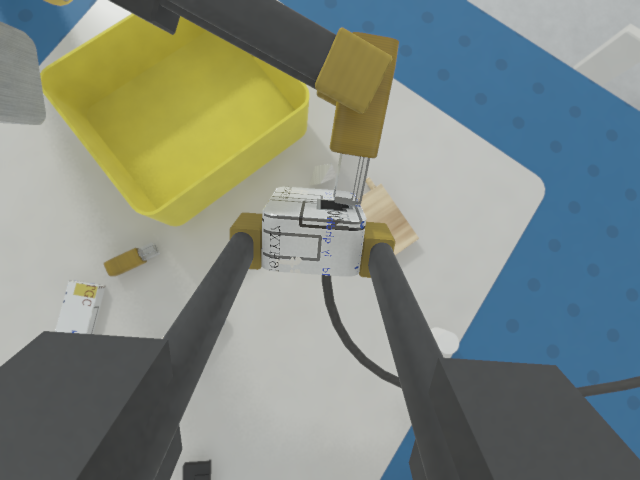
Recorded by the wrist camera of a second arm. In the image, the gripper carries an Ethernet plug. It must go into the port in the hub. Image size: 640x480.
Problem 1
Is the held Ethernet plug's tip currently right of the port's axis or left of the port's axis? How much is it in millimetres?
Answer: Right, 3.9 mm
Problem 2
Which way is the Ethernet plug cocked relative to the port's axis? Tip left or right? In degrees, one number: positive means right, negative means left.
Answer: -4
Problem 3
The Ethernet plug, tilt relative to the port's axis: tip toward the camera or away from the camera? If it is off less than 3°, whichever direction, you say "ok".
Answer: ok
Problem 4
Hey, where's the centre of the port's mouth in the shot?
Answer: (331, 204)
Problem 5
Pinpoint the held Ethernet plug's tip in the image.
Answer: (343, 200)
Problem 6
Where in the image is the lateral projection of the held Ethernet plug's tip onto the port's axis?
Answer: (331, 199)
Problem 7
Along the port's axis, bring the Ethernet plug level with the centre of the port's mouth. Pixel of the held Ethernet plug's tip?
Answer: (342, 205)
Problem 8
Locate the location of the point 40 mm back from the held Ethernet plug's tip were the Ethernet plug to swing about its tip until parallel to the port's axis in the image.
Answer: (358, 62)
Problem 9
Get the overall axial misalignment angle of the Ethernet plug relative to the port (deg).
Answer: 4°
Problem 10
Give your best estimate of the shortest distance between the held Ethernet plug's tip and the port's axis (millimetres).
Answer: 3.9 mm
